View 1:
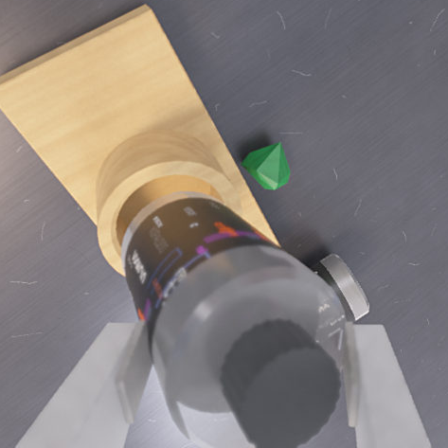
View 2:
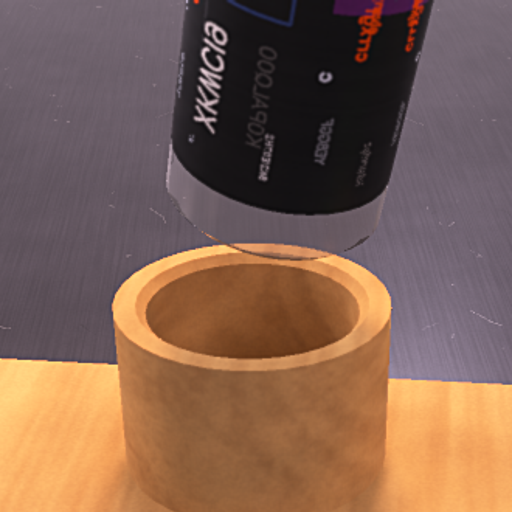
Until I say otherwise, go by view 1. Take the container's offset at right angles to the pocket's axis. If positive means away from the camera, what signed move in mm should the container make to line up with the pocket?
+5.1 mm
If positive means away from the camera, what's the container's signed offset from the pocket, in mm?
-5.1 mm
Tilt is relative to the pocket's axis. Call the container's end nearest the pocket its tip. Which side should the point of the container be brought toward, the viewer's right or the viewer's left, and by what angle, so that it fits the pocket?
The viewer's right, 6.5°
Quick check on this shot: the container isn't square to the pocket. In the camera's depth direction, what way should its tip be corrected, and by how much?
Toward the camera, 12.4°
